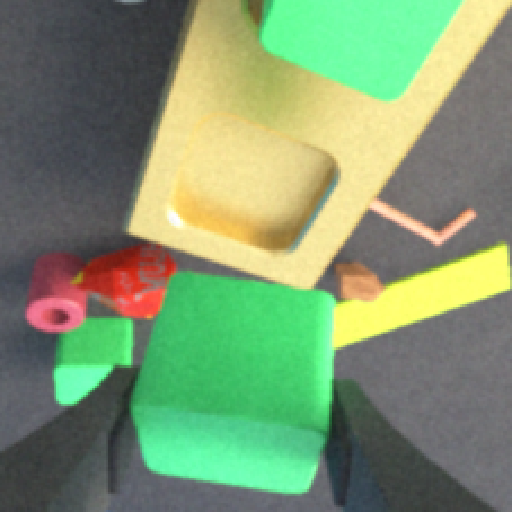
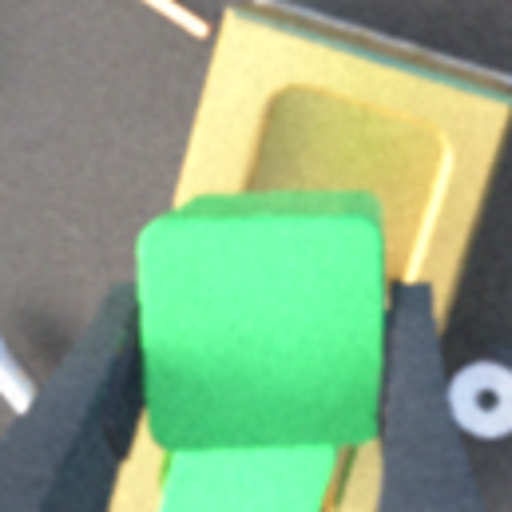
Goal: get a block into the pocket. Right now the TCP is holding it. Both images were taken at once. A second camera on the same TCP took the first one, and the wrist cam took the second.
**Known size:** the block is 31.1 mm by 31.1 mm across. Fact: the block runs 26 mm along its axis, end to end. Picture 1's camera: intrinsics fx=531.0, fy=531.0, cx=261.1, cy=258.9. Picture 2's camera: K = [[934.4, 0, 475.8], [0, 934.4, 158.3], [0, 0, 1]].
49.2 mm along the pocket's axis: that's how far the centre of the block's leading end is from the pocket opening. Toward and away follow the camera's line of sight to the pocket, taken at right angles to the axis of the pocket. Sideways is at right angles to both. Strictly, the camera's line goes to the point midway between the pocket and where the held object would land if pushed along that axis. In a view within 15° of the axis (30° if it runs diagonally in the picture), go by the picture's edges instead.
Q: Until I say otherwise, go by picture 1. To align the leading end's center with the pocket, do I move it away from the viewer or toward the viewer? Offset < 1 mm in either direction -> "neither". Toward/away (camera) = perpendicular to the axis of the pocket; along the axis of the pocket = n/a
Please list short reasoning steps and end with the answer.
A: Picture 1: leading end at [248, 326], pocket at [250, 193]
Picture 2: leading end at [286, 288], pocket at [339, 194]
Let g be the gap along the axis, d the offset away from picture 1's camera, and s the offset to the right in picture 1
s ≈ 2.9 mm
In picture 1 it looks 26.7 mm out along the axis: 0.6 g + 0.8 d - 0.01 s = 26.7
In picture 2 it looks 17.0 mm out along the axis: 0.26 g - 0.87 d + 0.41 s = 17.0
Solving: g = 49.2 mm, d = -3.5 mm
Answer: Away
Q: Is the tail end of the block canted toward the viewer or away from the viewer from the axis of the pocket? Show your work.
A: If it were straight, the block would be seen about 51° from end-on
It's seen about 57° from end-on
Its tail end leans 57 - 51 = 6° away from the viewer, so its leading end points toward the viewer
Answer: Away
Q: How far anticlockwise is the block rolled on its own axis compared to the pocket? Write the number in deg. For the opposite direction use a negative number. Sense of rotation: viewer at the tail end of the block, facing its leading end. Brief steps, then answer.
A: Across its leading end, its midline runs from [175, 316] to [322, 337]
Matched to the pocket, that would run from [178, 303] to [315, 348]
So it's rolled about 18° anticlockwise
Answer: 18
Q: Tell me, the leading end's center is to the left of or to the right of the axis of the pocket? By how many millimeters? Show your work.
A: Leading end at [248, 326], pocket at [250, 193]
Gap along the axis ≈ 49.2 mm
Pushed straight in, it lands at [261, 184]
Its miss has a component of 10.6 px to the right
Scale that way ≈ 3.67 px/mm
Offset = 10.6 / 3.67 = 2.9 mm
Answer: 2.9 mm right
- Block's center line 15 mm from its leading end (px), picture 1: [236, 394]
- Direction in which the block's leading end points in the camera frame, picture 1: [0.13, -0.75, 0.65]
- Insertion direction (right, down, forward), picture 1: [0.05, -0.69, 0.72]
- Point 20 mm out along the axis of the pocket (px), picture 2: [327, 219]
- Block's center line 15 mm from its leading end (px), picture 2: [275, 312]
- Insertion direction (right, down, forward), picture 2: [-0.03, -0.20, 0.98]
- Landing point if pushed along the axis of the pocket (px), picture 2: [325, 209]
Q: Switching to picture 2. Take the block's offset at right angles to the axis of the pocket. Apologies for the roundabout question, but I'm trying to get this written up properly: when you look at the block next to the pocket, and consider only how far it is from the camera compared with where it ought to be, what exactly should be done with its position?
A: Move it closer to the camera
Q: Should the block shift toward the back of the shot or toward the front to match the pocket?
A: Toward the front
